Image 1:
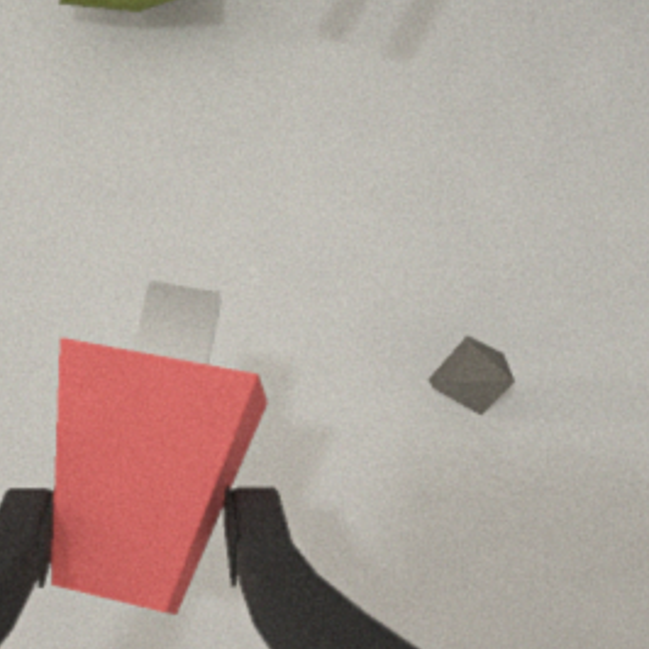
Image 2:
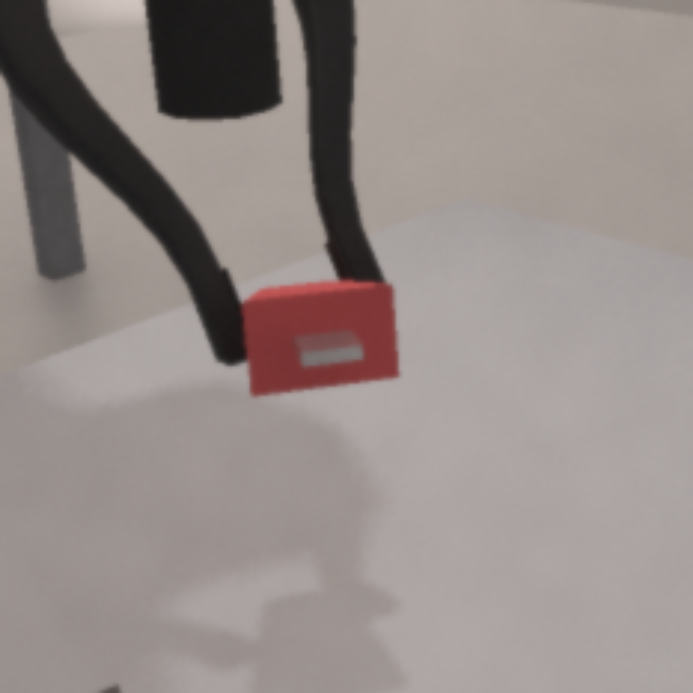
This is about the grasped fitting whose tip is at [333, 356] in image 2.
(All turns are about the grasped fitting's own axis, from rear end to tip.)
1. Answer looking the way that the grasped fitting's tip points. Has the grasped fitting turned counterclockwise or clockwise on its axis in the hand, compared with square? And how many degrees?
9 degrees counterclockwise
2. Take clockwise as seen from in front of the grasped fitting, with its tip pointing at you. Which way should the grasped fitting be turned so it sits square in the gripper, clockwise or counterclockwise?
counterclockwise
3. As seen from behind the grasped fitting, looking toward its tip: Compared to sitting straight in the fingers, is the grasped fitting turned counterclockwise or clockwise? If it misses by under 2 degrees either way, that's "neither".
counterclockwise
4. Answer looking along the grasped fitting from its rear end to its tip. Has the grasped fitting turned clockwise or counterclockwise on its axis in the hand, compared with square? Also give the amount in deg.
9 degrees counterclockwise
